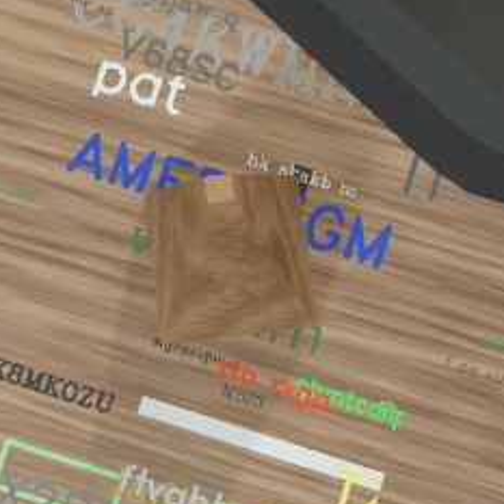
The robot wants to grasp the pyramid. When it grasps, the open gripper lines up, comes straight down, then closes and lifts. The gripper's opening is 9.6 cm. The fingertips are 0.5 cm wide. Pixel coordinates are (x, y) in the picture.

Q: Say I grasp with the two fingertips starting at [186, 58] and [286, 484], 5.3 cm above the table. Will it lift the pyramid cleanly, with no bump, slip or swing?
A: Yes.
